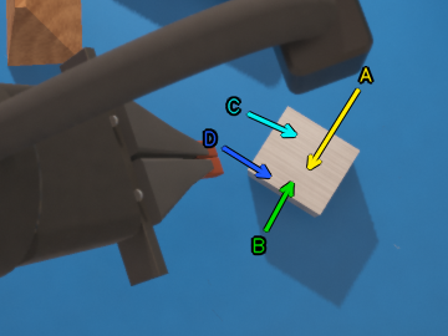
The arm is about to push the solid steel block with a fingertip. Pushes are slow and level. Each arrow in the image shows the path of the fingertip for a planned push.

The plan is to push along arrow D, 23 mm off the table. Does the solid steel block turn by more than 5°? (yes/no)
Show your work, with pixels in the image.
The push goes from [224, 148] to [268, 175].
In the image, it goes mostly right.
The center of mass is at [301, 163].
The push's line passes below the center of mass.
Pushing right, below the center of mass, turns it counterclockwise.
Answer: yes
